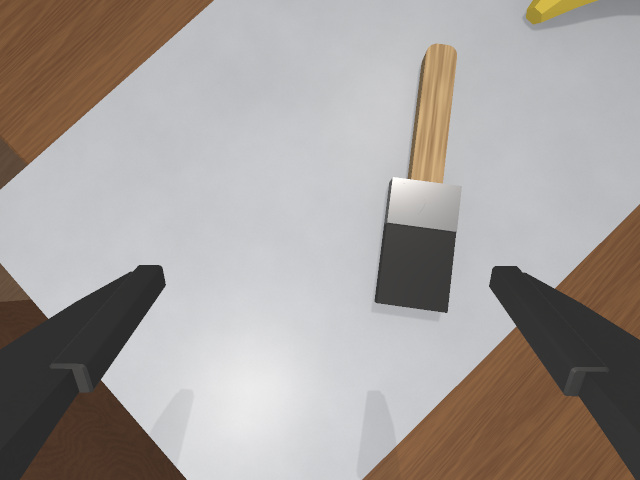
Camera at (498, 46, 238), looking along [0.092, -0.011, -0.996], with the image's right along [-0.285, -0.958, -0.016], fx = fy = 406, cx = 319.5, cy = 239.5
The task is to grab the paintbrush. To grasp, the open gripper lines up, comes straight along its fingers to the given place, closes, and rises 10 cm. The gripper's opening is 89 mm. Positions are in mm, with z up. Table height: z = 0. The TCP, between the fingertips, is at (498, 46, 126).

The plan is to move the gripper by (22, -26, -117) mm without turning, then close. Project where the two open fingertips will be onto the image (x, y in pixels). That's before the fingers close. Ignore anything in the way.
(280, 226) and (438, 226)

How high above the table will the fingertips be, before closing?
9 mm

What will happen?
A finger hits the paintbrush on the way in.
